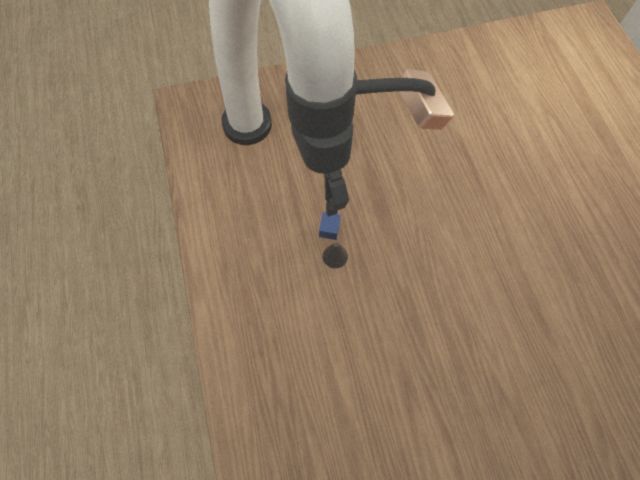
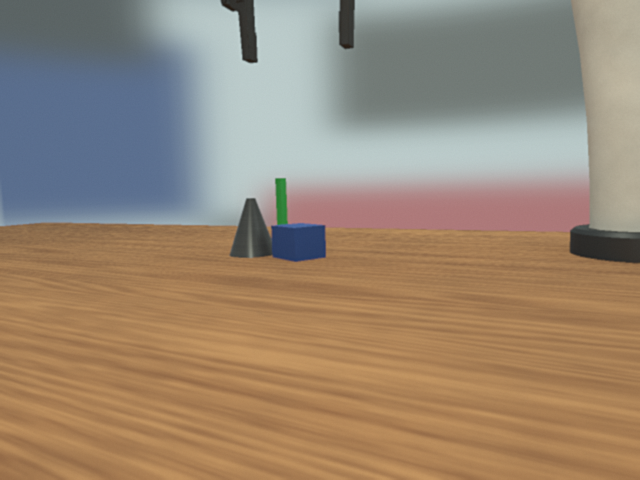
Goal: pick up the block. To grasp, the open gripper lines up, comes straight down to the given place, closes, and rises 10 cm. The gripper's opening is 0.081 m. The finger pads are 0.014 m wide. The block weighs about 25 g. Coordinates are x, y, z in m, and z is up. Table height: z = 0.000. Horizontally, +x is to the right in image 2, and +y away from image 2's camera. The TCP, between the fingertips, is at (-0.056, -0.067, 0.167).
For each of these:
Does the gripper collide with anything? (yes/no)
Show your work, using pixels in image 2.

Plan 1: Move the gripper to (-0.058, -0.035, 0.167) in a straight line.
Path of the gripper's tip: (296, 54) to (295, 64)
Height above the table: 0.167 m to 0.167 m
Nothing is in the way.
Answer: no
